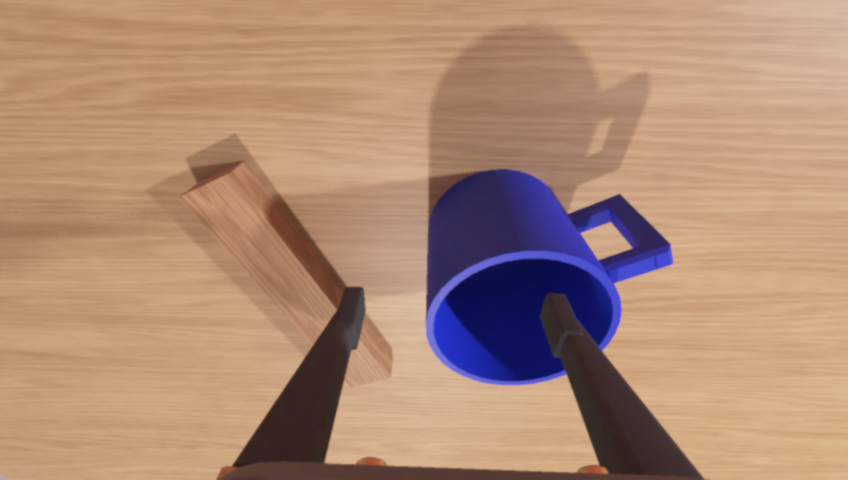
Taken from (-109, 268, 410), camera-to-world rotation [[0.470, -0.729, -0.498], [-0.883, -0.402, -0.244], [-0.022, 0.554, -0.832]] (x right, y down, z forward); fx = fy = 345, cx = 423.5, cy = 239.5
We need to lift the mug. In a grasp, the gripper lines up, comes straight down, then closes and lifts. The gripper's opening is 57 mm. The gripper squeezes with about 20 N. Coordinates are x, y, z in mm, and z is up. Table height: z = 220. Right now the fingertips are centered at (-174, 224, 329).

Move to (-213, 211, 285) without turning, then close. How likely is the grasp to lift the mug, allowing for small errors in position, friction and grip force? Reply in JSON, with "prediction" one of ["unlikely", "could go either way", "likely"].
{"prediction": "likely"}
